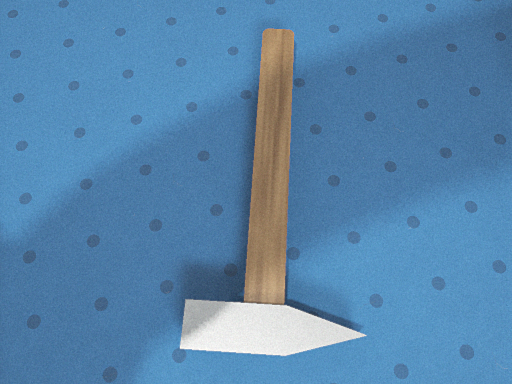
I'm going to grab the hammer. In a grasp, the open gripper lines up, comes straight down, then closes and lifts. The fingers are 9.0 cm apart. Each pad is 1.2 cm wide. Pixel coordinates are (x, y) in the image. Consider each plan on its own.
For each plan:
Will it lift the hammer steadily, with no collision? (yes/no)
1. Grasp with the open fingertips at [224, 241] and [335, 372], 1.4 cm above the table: yes
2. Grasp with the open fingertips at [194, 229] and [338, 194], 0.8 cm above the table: no
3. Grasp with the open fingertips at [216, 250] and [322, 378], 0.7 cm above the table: yes
